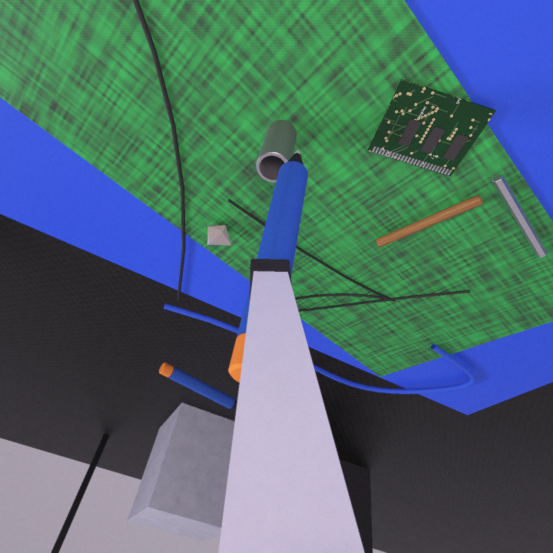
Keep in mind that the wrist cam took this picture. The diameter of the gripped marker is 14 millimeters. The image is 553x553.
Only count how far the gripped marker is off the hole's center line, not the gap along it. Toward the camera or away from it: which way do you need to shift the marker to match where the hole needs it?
Away
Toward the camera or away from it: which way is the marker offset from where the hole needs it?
Toward
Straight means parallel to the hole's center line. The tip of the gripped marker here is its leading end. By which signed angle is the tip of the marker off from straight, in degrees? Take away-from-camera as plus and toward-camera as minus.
-4°
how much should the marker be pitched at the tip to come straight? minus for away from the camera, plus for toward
-4°
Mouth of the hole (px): x=272, y=168
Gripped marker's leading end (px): x=298, y=151
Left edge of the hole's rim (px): x=259, y=164
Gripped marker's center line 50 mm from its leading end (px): x=284, y=215
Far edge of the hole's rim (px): x=270, y=179
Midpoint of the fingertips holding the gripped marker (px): x=267, y=286
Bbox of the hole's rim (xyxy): [259, 155, 286, 179]
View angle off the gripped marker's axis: 32°
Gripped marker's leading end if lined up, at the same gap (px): x=272, y=168
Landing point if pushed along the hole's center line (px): x=298, y=151
